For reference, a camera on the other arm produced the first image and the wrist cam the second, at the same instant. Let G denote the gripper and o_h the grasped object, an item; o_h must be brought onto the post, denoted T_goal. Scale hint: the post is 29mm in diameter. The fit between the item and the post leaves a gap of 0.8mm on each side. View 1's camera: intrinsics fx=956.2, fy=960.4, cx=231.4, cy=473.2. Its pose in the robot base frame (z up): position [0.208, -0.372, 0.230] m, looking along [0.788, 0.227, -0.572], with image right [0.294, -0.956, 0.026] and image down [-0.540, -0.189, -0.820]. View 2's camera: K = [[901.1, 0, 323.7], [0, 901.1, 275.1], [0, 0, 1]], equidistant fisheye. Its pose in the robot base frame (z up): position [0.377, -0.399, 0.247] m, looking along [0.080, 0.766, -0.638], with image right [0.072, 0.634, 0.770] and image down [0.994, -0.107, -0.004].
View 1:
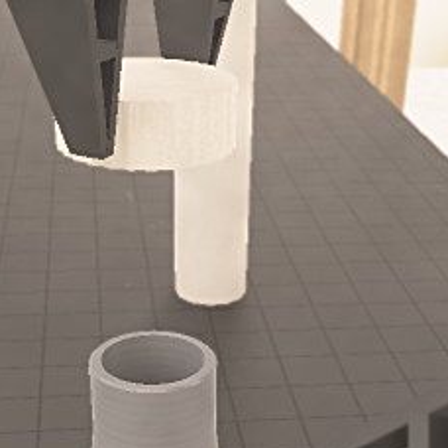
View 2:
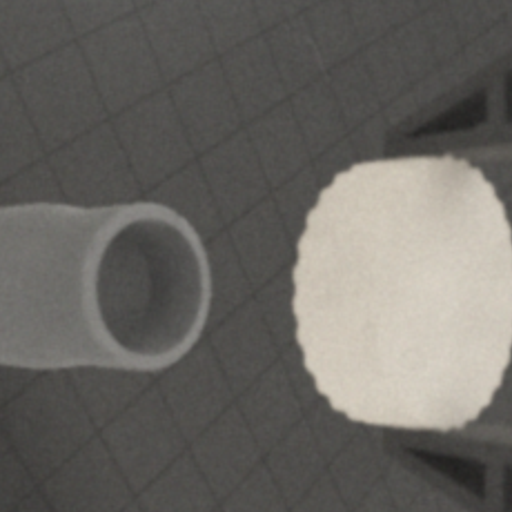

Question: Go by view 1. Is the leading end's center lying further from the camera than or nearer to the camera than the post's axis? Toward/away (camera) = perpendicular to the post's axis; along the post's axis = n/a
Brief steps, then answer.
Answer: View 1: leading end at (146, 142), post at (153, 358)
View 2: leading end at (379, 292), post at (151, 287)
Let g be the gap along the axis, d the offset away from view 1's camera, and s the offset to the right in view 1
s ≈ -0.2 mm
In view 1 it looks 42.7 mm out along the axis: 0.88 g + 0.47 d = 42.7
In view 2 it looks 0.5 mm across the axis (down is positive): 0.88 d + 0.48 s = 0.5
Solving: g = 48.2 mm, d = 0.7 mm
Answer: further
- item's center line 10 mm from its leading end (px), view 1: (145, 89)
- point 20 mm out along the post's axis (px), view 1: (151, 276)
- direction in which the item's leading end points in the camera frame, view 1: [-0.03, 0.82, 0.57]
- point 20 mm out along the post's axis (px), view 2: (232, 287)
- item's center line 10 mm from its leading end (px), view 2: (441, 293)
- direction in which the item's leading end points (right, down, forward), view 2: [-0.77, 0.00, 0.64]
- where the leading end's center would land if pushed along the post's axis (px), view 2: (154, 290)
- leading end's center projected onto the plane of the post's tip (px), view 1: (152, 357)
